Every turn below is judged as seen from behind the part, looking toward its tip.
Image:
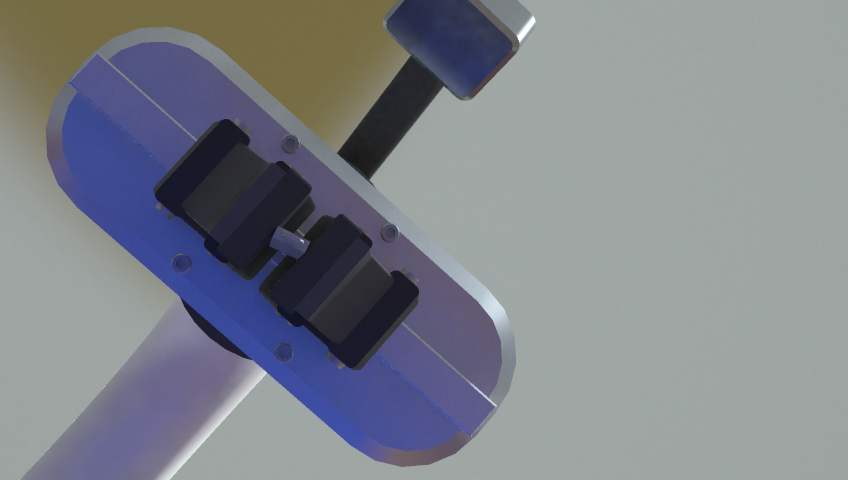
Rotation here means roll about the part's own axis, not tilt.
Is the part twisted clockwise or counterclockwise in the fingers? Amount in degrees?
clockwise, 16°
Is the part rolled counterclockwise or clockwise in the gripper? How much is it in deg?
clockwise, 16°
